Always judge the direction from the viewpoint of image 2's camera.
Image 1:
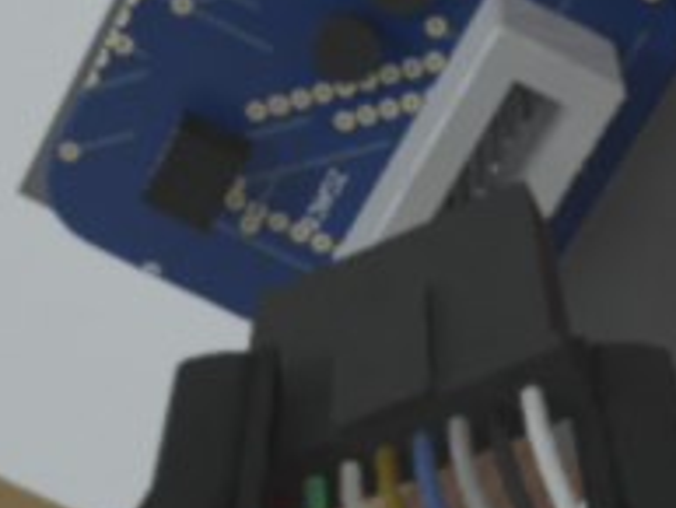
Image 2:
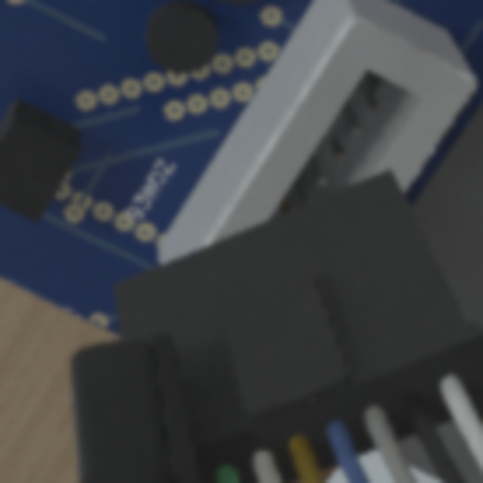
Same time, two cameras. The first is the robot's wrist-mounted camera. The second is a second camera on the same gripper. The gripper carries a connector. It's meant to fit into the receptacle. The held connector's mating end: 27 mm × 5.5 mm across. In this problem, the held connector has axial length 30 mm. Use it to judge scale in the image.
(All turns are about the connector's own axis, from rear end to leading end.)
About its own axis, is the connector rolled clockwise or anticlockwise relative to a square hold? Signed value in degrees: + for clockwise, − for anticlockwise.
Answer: -24
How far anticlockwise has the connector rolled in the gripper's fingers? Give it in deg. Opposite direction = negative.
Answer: 24
